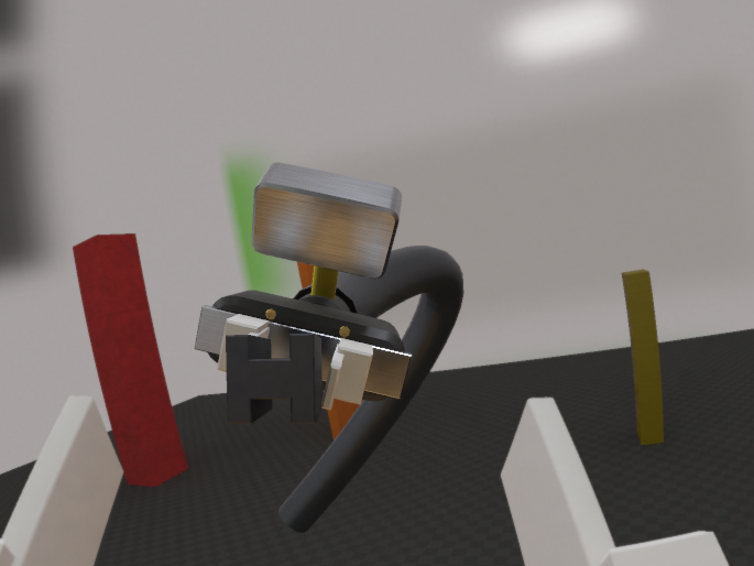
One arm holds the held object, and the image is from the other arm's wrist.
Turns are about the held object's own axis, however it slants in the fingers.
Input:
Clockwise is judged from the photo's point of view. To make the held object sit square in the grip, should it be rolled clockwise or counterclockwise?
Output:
Clockwise

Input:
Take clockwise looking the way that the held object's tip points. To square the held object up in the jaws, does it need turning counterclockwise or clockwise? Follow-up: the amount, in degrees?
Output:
14.5° counterclockwise

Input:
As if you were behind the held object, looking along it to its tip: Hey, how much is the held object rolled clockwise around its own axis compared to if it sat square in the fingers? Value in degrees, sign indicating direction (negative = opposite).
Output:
14.5
